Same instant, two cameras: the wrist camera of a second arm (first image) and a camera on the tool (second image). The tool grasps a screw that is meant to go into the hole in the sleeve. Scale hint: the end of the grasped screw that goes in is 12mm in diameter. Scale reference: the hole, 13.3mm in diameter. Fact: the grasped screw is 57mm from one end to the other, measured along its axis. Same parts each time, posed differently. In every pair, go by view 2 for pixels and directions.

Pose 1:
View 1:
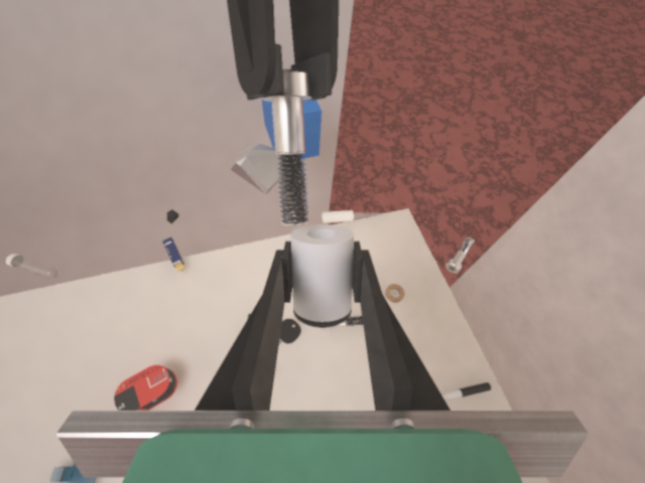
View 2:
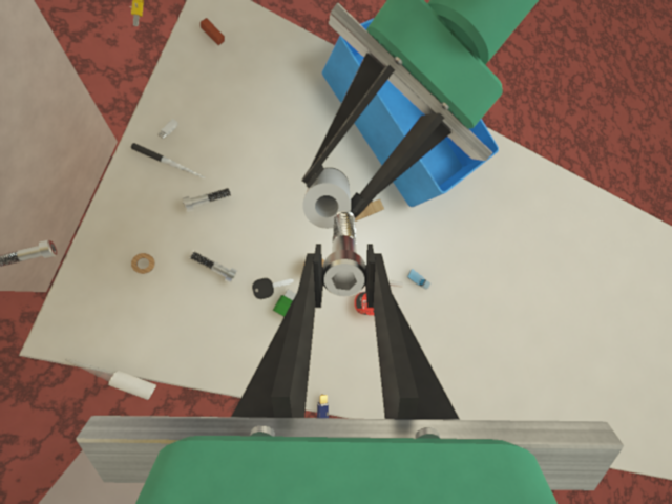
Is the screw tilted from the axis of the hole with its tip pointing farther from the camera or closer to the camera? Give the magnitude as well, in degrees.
4° closer
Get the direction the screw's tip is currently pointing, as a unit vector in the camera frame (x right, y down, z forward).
[0.02, -0.49, 0.87]

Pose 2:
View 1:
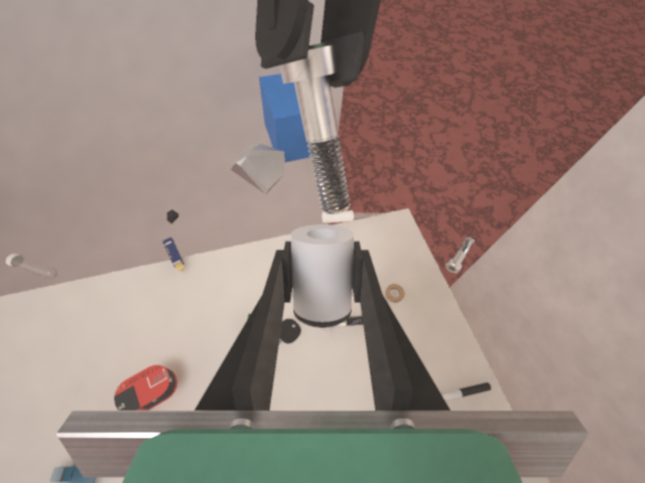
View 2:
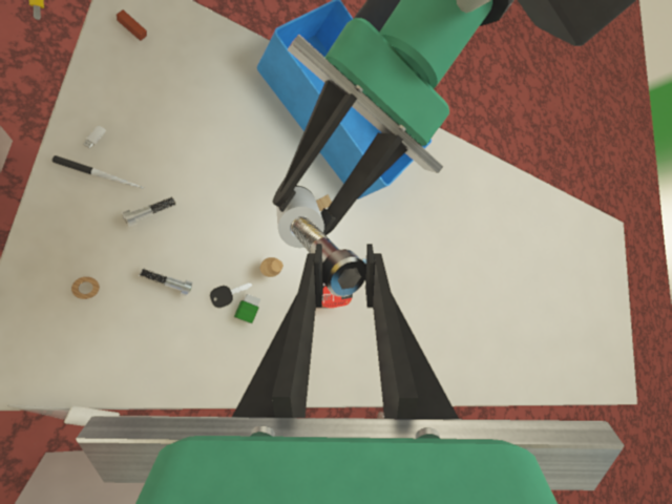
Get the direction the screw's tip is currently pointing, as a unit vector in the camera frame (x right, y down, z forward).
[-0.43, -0.42, 0.80]

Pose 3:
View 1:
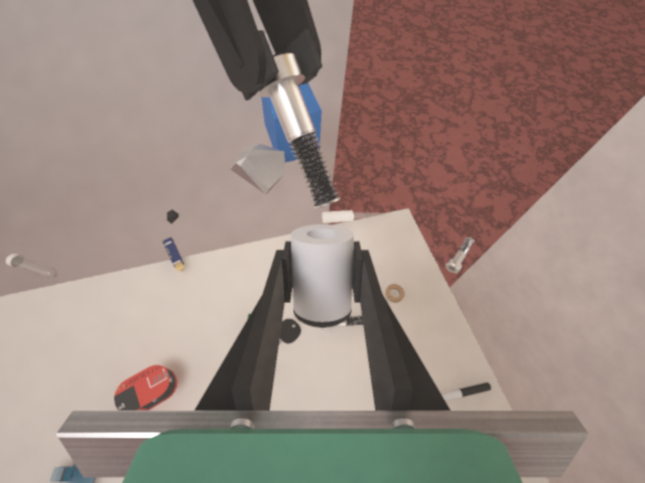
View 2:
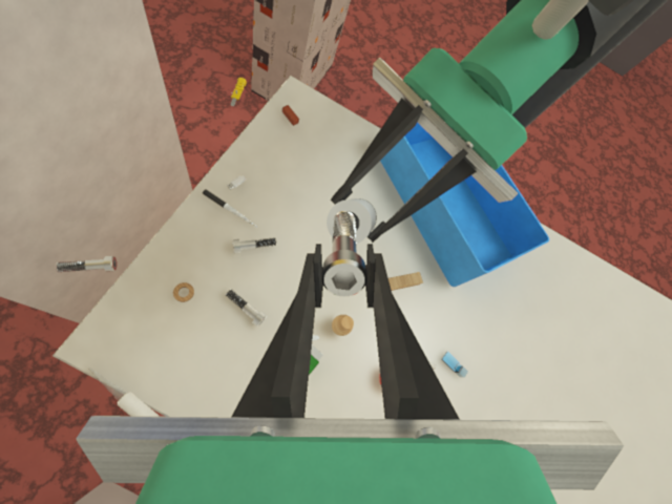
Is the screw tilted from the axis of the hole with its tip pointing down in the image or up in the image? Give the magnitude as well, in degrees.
20° up
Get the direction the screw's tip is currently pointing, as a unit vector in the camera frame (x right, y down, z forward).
[0.02, -0.49, 0.87]

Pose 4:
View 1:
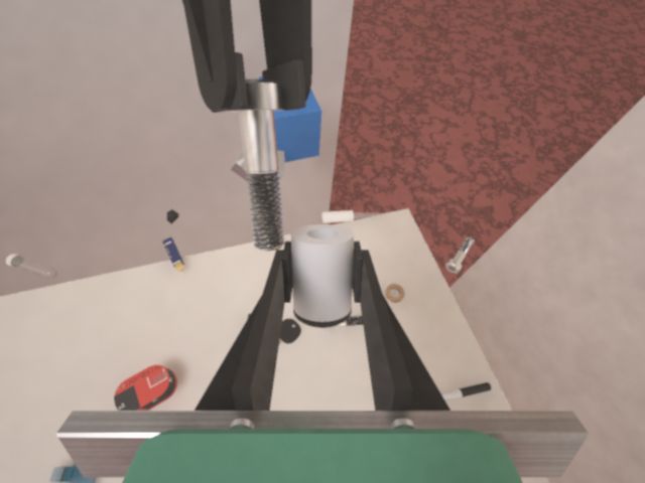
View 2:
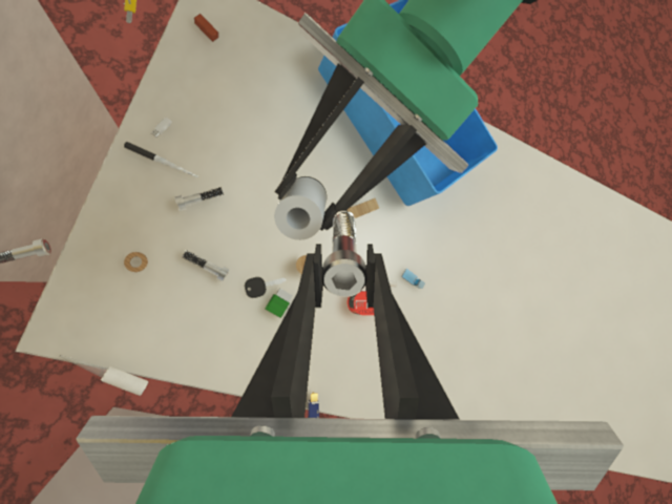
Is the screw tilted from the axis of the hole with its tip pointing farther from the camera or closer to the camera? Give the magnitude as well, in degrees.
2° closer
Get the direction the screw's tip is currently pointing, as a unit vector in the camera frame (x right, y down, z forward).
[0.02, -0.49, 0.87]

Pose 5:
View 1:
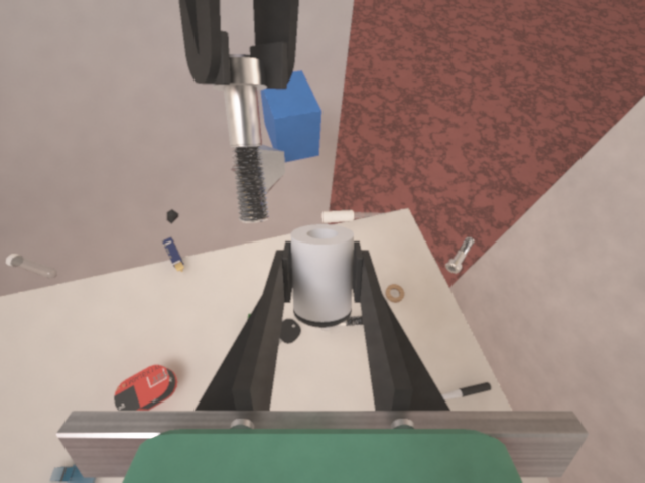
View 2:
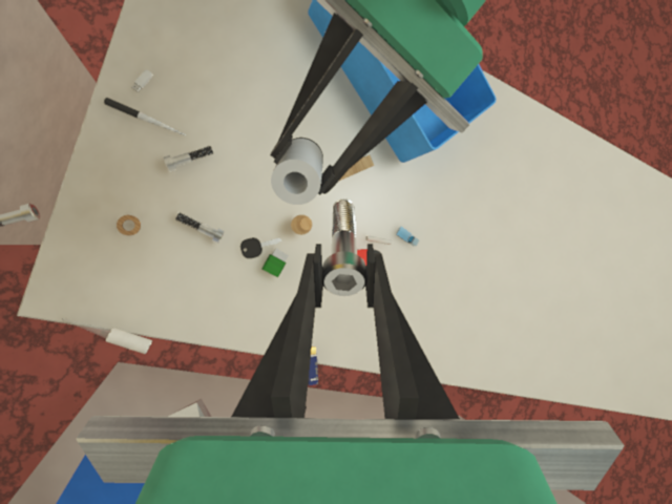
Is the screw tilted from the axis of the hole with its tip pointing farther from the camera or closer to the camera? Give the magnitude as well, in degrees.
4° closer
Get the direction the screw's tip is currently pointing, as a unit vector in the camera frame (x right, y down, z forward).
[0.01, -0.62, 0.79]

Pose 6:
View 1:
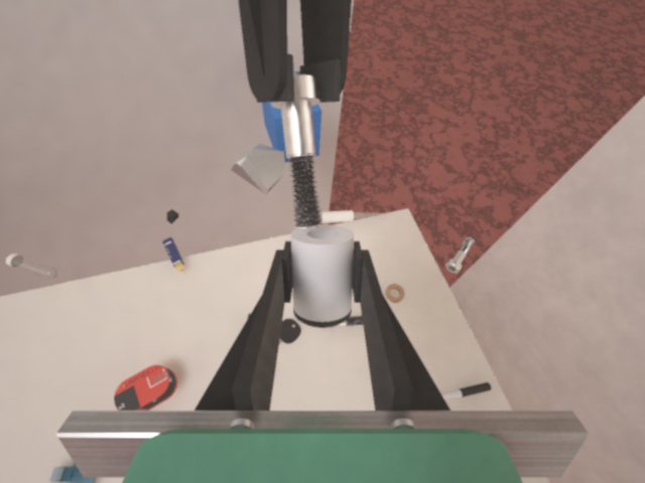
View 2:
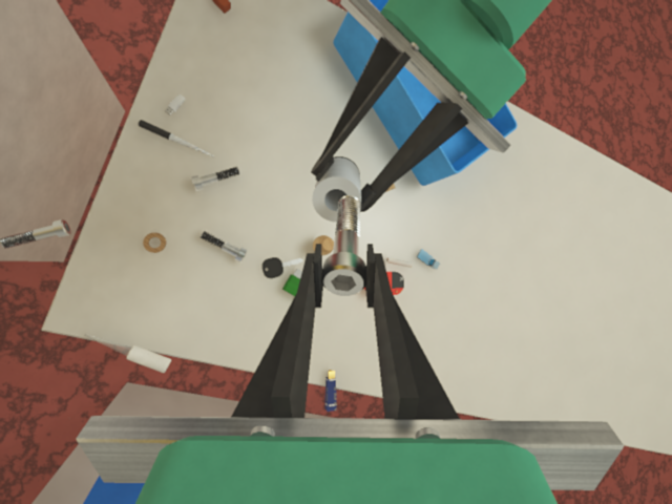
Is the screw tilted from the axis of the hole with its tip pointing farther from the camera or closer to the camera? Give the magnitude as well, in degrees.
10° closer
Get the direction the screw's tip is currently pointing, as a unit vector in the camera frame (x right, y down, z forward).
[0.07, -0.65, 0.75]
